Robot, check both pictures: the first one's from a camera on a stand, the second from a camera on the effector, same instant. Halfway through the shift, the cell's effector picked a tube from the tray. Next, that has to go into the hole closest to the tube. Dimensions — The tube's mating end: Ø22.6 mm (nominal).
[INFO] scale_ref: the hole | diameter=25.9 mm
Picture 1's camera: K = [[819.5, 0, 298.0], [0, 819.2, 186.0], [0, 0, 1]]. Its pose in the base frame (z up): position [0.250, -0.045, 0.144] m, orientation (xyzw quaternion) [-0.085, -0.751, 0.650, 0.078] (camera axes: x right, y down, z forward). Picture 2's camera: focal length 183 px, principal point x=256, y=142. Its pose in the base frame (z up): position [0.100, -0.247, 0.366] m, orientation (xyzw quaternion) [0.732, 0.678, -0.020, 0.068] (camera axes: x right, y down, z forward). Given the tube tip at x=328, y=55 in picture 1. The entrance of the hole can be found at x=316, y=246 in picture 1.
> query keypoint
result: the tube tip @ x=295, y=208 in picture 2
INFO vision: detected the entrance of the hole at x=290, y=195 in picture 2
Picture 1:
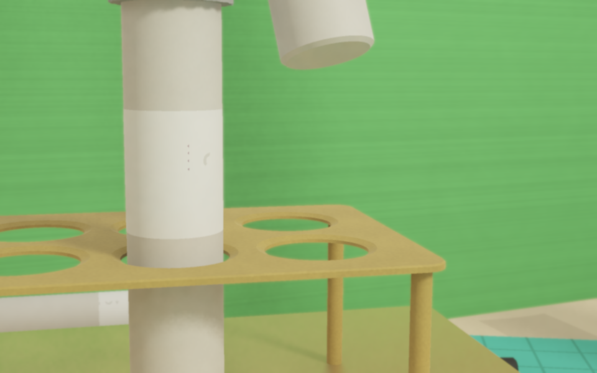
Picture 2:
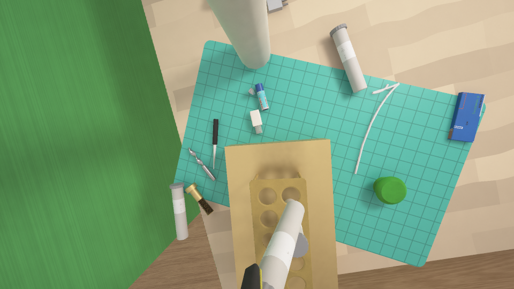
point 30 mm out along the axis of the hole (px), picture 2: x=291, y=204
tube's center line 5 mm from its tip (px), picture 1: x=323, y=35
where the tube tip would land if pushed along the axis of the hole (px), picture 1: x=326, y=248
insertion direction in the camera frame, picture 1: [-0.01, 0.99, 0.14]

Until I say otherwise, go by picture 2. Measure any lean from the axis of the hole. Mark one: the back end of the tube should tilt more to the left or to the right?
right

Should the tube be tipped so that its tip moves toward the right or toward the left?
Its tip should move toward the left.
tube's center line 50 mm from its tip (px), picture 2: x=285, y=236
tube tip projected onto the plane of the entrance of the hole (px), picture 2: x=292, y=194
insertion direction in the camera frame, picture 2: [0.12, -0.07, 0.99]
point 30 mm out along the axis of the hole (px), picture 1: x=317, y=125

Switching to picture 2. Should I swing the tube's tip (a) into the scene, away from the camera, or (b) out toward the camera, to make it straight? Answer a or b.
a
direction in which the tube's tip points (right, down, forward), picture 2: [0.39, -0.23, 0.89]

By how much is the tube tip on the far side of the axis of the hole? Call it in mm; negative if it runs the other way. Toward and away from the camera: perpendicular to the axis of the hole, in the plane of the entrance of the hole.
-1

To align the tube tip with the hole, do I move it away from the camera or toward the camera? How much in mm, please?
away, 1 mm
